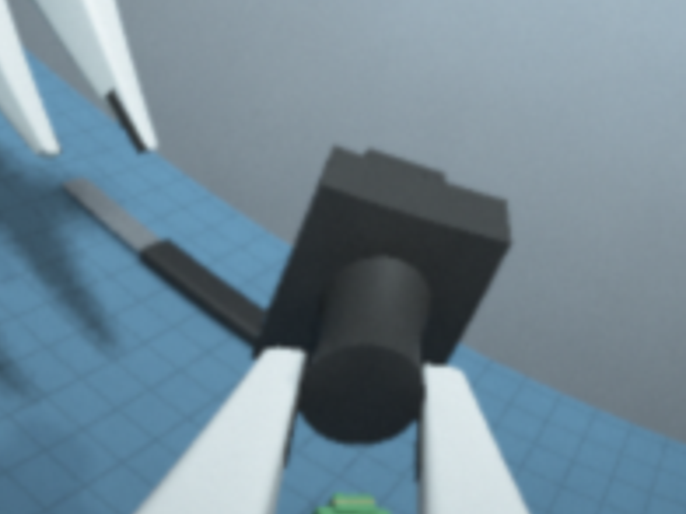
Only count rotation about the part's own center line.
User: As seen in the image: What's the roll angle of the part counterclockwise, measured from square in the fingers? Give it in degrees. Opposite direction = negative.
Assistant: -14.0
